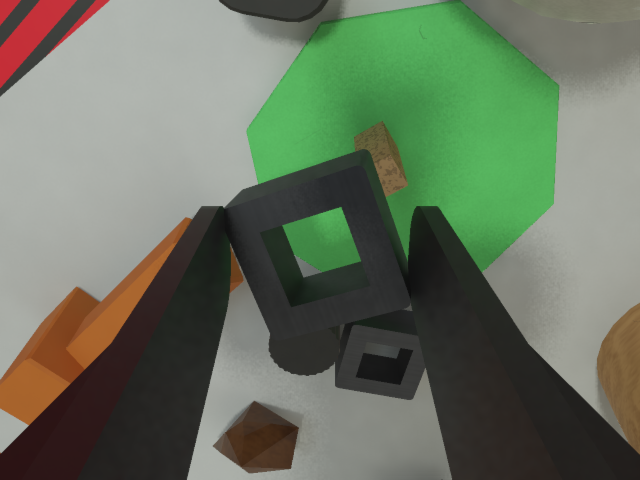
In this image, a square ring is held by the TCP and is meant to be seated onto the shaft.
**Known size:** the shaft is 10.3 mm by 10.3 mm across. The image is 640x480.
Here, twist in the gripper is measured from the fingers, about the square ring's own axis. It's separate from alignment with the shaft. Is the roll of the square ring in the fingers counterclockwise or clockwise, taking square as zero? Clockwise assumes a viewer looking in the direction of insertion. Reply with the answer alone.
counterclockwise
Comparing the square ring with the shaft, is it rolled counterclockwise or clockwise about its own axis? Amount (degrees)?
clockwise, 10 degrees
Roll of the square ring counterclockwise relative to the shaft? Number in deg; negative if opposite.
-10
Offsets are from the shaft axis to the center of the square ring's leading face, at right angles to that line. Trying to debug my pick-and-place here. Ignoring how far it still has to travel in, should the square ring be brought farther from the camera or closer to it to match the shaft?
Farther
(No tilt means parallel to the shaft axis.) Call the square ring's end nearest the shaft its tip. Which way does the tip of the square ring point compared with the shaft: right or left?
Right
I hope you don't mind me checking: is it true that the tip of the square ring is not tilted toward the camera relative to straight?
Yes
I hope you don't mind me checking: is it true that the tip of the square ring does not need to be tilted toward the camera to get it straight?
No
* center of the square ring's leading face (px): (325,233)
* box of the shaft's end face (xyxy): [357, 154, 408, 202]
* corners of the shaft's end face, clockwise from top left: (357,173), (390,154), (408,185), (375,202)
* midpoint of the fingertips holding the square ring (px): (319,240)
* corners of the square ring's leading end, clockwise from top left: (237,190), (368,146), (412,275), (287,309)
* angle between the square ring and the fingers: 10 degrees
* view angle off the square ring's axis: 22 degrees
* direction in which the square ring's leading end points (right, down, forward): [0.15, -0.36, 0.92]
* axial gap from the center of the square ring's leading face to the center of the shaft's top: 32 mm
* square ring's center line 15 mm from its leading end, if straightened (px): (324,269)
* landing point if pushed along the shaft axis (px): (327,177)
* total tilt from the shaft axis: 11 degrees
